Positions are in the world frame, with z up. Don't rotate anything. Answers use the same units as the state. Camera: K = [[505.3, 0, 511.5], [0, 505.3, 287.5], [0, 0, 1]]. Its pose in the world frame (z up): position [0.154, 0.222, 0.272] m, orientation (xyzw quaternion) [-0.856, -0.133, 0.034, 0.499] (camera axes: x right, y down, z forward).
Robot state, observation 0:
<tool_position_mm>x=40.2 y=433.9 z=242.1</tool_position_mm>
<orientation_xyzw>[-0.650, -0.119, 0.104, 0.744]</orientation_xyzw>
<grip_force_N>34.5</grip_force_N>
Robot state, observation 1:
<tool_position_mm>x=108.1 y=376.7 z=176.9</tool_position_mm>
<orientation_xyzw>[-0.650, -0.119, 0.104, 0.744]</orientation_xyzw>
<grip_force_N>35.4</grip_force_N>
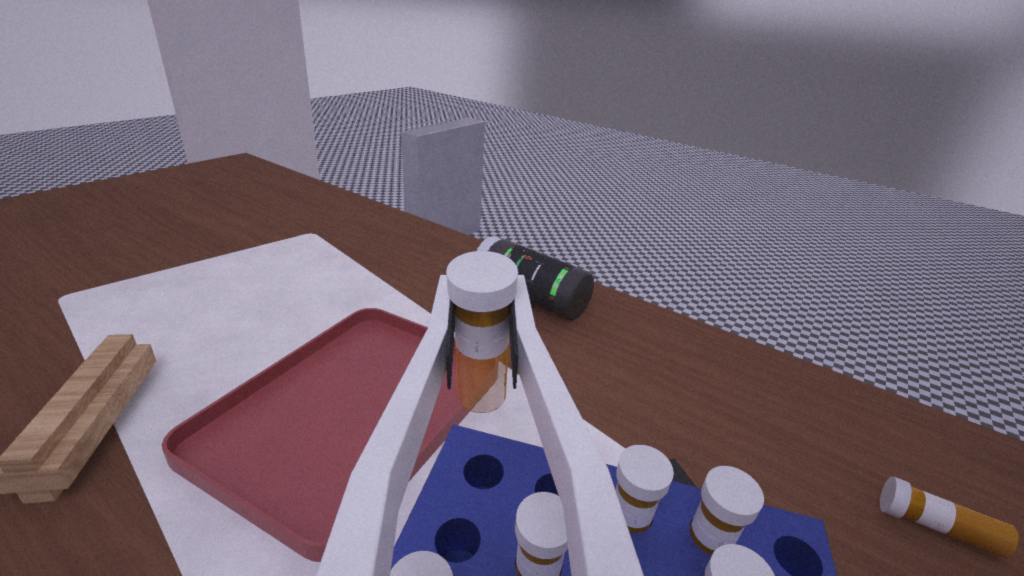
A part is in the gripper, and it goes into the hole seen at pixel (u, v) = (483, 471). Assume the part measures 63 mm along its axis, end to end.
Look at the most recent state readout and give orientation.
[-0.650, -0.119, 0.104, 0.744]
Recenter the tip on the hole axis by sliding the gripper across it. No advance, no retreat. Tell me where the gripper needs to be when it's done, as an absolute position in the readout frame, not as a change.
x=105.5 y=391.7 z=178.0
